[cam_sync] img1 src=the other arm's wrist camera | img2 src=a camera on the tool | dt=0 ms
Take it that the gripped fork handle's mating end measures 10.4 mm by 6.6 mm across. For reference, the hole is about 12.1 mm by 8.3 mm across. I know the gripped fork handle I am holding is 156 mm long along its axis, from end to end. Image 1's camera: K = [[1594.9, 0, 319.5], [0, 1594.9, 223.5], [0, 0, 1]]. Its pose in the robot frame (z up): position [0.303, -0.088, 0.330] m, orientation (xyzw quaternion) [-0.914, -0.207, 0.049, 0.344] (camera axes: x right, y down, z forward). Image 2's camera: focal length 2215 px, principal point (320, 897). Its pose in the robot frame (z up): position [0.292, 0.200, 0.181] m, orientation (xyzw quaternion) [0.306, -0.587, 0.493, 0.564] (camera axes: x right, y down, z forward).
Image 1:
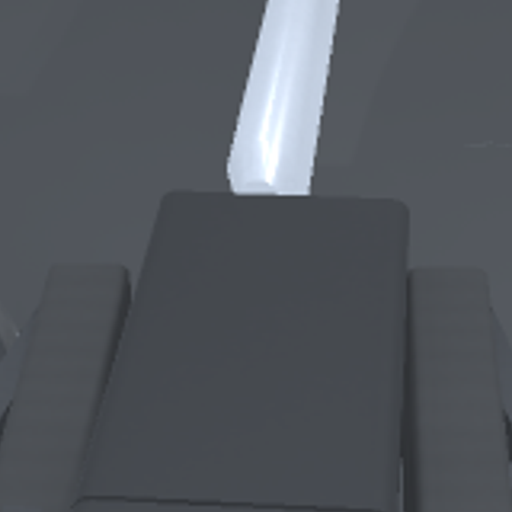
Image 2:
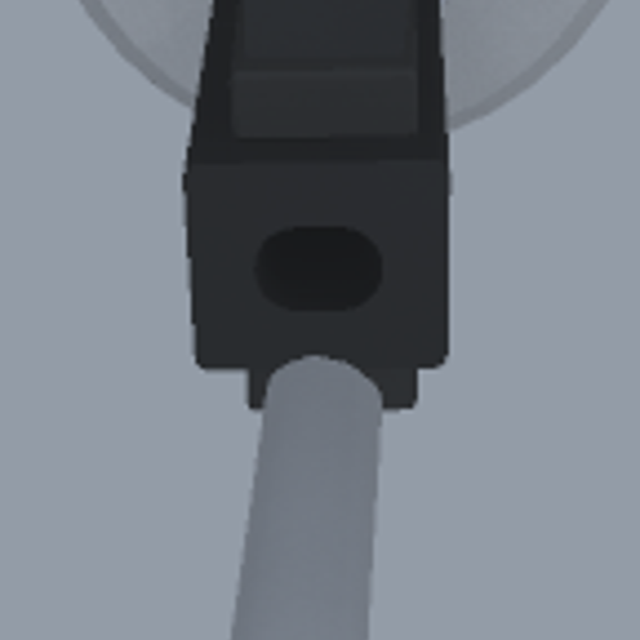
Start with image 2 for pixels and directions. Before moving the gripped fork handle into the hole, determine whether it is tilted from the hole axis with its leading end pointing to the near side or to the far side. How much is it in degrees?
0°

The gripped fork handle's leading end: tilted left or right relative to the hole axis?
Right

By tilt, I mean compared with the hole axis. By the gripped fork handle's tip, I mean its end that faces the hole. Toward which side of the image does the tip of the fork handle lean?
Right

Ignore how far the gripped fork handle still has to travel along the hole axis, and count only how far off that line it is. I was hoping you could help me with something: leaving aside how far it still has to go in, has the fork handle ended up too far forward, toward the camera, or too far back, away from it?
back

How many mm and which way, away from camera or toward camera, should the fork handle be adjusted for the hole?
3.5 mm toward the camera.

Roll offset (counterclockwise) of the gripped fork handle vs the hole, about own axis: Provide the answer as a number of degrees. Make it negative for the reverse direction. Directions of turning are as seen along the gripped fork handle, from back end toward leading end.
-14
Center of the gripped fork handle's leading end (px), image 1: (262, 208)
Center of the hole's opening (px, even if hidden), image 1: (286, 314)
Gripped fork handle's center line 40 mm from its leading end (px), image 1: (299, 27)
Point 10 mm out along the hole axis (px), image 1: (296, 248)
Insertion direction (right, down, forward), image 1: [-0.07, 0.55, -0.83]
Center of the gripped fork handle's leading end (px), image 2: (326, 379)
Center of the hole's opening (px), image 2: (318, 269)
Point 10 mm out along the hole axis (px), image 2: (316, 317)
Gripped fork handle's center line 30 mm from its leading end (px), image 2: (308, 557)
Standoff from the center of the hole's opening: 14.9 mm
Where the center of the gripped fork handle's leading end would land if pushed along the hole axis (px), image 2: (329, 304)
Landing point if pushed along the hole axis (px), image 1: (244, 303)
